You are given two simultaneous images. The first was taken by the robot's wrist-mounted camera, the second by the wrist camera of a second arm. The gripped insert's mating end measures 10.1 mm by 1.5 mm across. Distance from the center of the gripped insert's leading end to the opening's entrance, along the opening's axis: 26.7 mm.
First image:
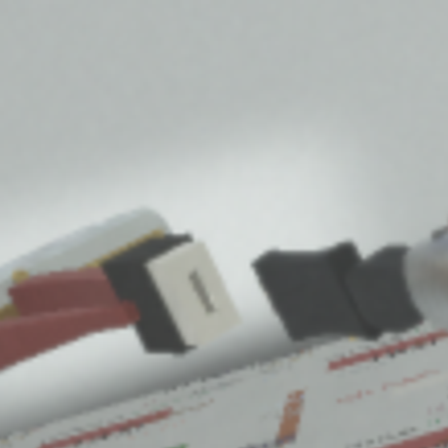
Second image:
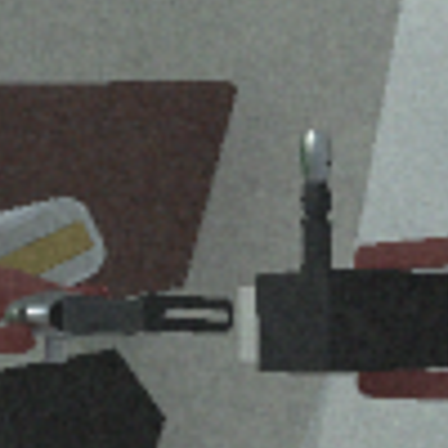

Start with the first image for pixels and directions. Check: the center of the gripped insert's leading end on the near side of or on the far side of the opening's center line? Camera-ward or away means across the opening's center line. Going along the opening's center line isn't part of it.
near side
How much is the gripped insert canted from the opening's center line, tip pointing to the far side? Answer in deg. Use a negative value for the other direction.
1
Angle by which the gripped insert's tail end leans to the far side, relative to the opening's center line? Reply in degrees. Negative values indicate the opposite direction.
-1
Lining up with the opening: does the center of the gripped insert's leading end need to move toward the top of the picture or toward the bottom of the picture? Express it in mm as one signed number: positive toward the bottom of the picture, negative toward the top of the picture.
-1
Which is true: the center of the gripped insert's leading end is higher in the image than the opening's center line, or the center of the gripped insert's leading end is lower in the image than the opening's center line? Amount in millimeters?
1 mm lower
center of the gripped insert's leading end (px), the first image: (268, 296)
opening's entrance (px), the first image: (203, 293)
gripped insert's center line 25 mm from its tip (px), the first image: (346, 292)
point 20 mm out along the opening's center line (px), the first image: (256, 292)
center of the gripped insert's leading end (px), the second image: (206, 313)
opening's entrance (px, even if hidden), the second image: (294, 322)
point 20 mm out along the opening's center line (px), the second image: (226, 323)
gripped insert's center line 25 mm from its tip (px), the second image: (134, 315)
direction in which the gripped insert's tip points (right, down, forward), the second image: [0.67, -0.01, -0.74]
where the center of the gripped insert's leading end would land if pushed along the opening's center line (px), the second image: (295, 310)
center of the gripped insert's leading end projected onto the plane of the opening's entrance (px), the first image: (196, 297)
